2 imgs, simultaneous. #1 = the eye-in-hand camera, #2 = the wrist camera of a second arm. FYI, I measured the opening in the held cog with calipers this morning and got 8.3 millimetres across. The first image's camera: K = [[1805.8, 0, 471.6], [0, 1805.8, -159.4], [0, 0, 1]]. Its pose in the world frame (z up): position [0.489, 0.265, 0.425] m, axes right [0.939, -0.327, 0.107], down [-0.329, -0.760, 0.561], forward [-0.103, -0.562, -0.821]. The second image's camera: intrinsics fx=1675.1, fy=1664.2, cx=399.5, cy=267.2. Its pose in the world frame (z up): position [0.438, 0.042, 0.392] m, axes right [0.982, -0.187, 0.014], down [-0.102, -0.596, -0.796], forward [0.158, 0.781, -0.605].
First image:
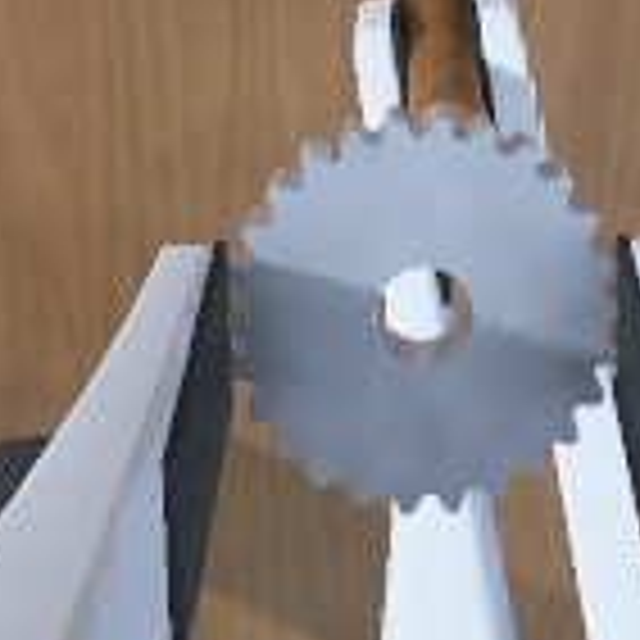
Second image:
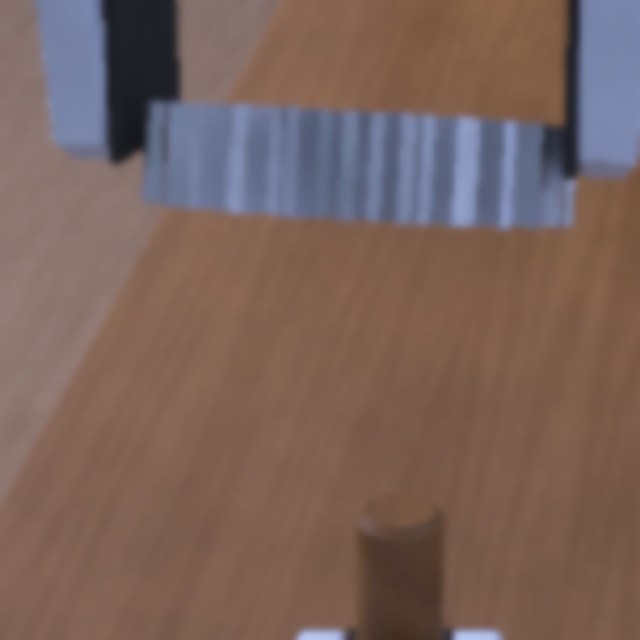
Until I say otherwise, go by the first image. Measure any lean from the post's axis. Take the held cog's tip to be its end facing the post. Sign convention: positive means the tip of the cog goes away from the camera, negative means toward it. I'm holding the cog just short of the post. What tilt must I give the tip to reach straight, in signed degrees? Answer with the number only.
-18
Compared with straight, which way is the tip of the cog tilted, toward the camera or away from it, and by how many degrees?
Away from the camera, 18°
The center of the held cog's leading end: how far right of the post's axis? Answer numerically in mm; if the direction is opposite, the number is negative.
-3.3
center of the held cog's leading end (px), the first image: x=421, y=293
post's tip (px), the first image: x=447, y=138
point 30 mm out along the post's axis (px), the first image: x=460, y=305
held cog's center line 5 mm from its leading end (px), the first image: x=423, y=308
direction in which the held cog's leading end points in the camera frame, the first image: [-0.05, -0.02, 1.00]
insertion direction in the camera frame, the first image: [-0.05, -0.33, 0.94]
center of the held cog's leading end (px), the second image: x=357, y=212
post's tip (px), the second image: x=400, y=509
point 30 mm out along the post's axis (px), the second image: x=400, y=173
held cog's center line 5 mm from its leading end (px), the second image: x=360, y=148
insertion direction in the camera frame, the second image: [0.00, 0.93, 0.37]
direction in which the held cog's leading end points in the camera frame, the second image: [-0.06, 1.00, 0.07]
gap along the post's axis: 26.8 mm
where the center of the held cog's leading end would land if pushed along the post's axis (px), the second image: x=360, y=510
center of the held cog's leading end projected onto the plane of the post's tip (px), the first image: x=415, y=145
